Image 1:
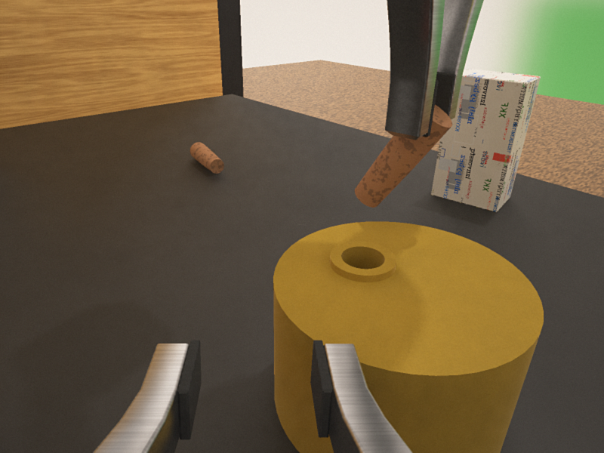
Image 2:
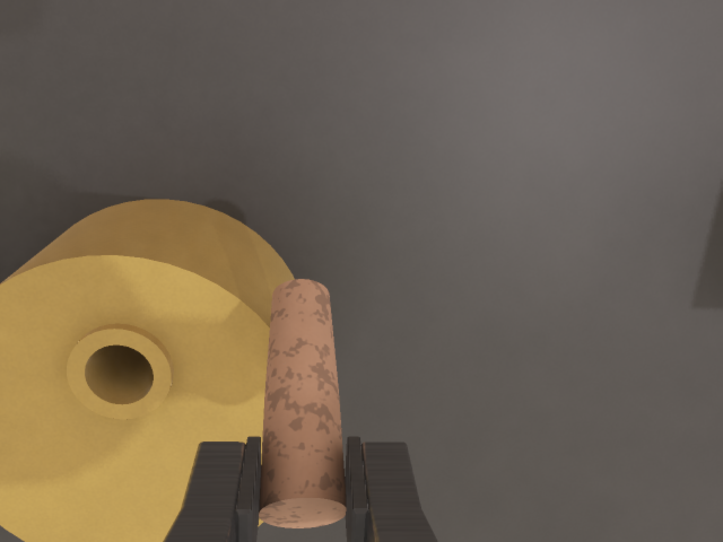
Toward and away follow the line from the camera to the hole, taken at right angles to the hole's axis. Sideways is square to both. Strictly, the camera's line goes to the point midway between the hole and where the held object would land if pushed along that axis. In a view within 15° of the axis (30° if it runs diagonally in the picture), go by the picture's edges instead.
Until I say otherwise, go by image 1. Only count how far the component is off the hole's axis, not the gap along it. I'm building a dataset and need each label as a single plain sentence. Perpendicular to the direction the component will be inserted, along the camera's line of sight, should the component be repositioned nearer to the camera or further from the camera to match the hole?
It should be repositioned nearer to the camera.
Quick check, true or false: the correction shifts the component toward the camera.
True
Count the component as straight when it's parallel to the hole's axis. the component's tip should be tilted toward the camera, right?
yes
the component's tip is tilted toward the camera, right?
no
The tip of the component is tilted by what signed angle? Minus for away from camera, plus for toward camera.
-14°
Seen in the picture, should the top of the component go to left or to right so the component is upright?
left
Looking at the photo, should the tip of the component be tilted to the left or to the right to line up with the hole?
To the right.
